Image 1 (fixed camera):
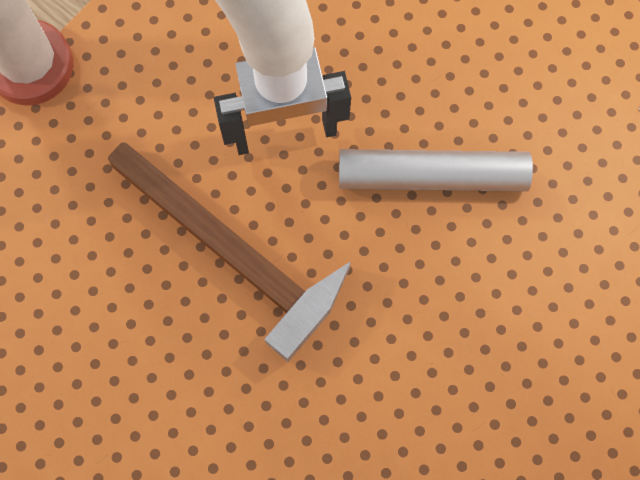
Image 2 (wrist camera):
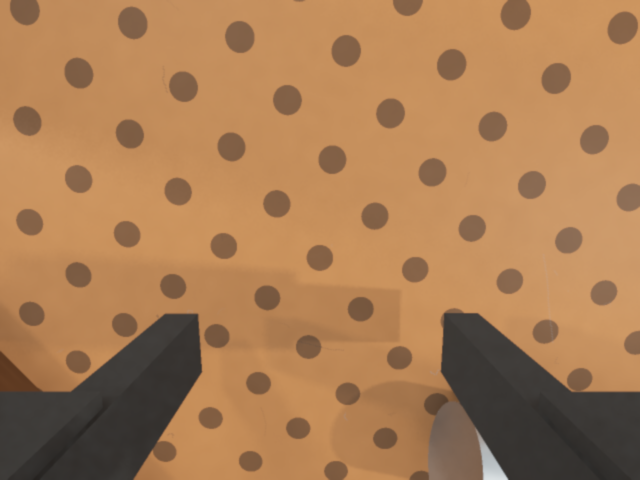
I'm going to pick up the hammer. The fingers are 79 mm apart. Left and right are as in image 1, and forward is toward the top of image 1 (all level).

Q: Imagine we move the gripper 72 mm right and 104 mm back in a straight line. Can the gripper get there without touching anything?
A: No
